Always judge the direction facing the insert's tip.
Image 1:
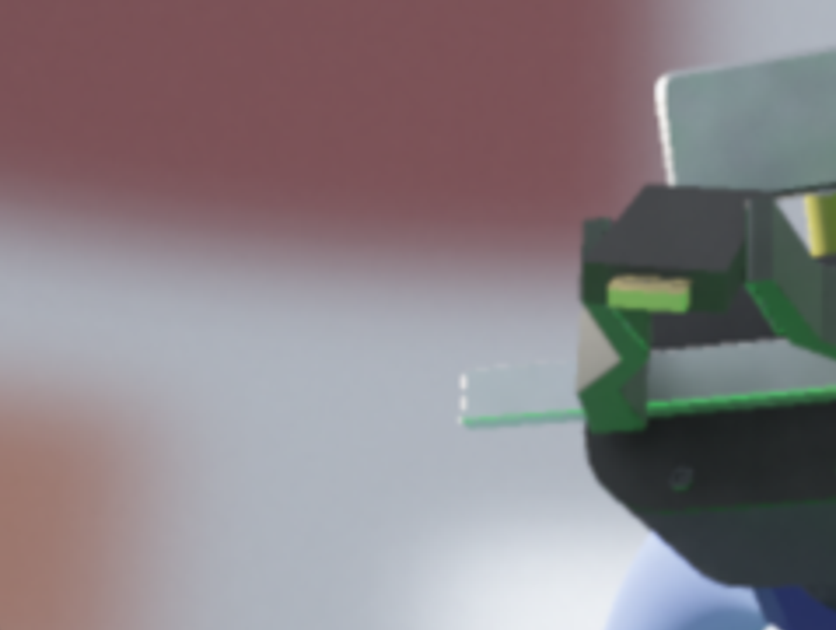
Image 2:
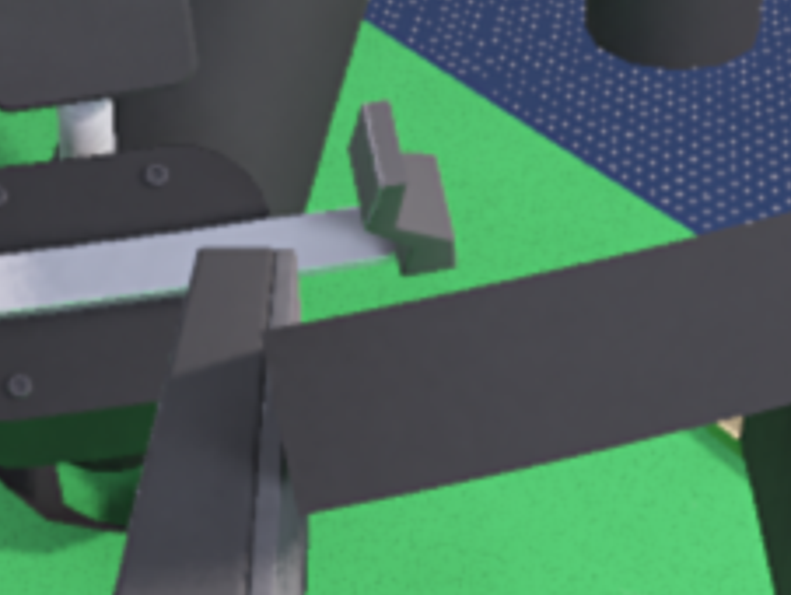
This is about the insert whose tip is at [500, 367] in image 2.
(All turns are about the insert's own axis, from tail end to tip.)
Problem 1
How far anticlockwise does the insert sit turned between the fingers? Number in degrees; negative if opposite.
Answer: -11
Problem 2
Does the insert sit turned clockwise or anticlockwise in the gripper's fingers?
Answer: clockwise
